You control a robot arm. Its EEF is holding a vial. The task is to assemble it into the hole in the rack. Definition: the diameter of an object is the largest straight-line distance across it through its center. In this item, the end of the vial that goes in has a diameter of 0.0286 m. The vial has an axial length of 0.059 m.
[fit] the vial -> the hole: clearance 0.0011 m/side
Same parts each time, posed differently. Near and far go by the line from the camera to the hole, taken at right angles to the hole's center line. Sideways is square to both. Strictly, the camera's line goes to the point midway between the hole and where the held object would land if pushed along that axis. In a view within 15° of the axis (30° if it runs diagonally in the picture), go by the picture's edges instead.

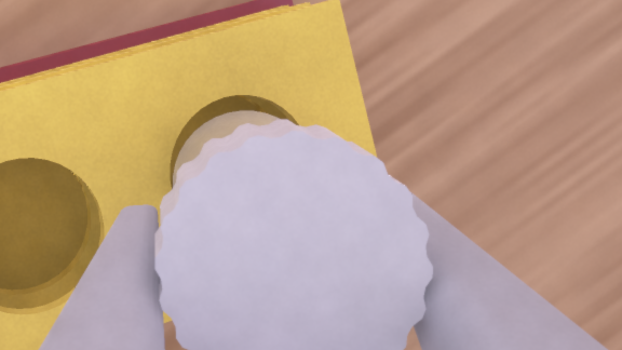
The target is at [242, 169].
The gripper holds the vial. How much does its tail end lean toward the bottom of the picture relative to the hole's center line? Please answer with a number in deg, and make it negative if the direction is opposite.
8
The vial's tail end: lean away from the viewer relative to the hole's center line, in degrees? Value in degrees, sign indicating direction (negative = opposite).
-13
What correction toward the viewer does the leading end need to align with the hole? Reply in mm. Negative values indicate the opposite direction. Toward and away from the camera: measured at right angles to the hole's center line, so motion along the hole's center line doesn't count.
-1.3
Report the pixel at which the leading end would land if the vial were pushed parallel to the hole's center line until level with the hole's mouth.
[233, 177]
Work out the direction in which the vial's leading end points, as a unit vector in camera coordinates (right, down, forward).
[0.05, -0.07, 1.00]

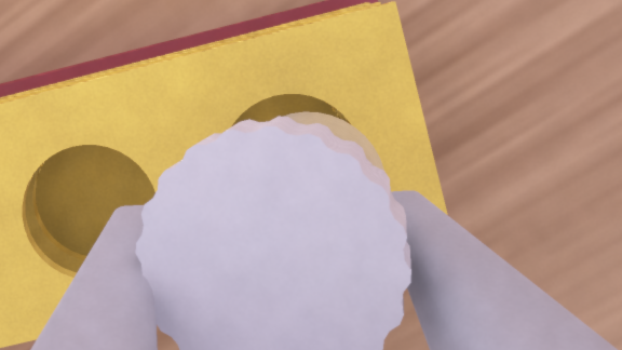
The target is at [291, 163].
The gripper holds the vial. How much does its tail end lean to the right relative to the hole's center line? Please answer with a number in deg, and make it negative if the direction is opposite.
-14
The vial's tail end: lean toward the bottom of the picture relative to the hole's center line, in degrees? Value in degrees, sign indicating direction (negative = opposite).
-1
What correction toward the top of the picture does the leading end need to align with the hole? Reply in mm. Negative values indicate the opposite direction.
0.4
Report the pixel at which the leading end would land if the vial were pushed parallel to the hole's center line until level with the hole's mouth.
[295, 165]
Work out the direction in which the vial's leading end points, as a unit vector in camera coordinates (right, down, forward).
[0.31, -0.06, 0.95]

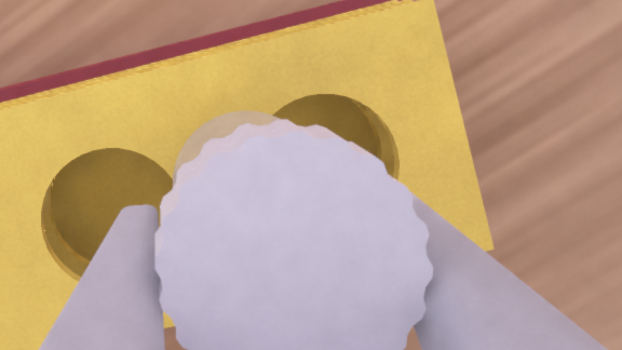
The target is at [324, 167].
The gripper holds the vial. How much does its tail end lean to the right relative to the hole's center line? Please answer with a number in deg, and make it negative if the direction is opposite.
0
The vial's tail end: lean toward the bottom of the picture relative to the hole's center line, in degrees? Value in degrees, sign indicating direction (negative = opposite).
0
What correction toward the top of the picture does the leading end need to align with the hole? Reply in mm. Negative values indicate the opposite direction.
1.2
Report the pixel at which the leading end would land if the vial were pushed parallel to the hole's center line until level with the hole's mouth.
[239, 172]
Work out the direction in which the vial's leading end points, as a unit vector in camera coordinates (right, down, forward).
[0.05, -0.07, 1.00]

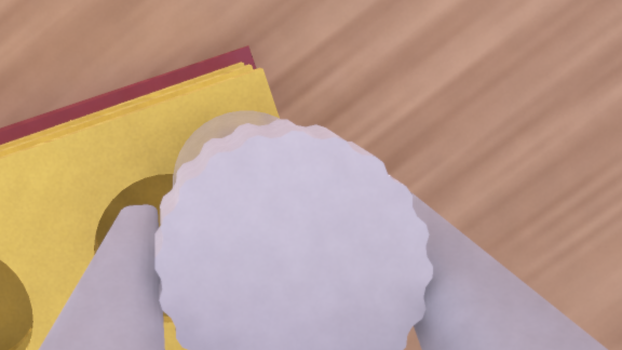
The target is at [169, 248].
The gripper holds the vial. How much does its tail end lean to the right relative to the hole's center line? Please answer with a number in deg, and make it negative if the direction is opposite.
-3
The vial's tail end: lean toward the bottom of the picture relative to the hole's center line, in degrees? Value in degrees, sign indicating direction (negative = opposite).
0
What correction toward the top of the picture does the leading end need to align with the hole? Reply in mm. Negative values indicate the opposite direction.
-14.6
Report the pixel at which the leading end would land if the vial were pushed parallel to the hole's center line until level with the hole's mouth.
[241, 177]
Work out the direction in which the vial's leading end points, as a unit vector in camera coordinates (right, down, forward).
[0.05, -0.07, 1.00]

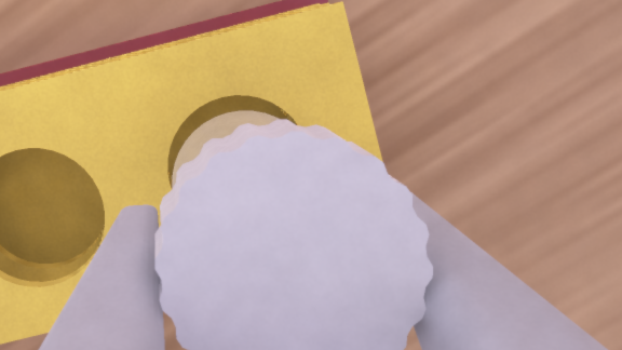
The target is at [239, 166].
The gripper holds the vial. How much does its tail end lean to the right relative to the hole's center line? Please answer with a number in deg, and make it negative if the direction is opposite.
0
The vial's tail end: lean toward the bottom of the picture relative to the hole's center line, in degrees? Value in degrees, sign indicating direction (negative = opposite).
0
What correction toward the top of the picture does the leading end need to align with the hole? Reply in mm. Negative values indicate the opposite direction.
0.4
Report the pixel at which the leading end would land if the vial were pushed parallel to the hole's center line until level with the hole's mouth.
[237, 168]
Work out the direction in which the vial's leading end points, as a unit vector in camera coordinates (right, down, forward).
[0.05, -0.07, 1.00]
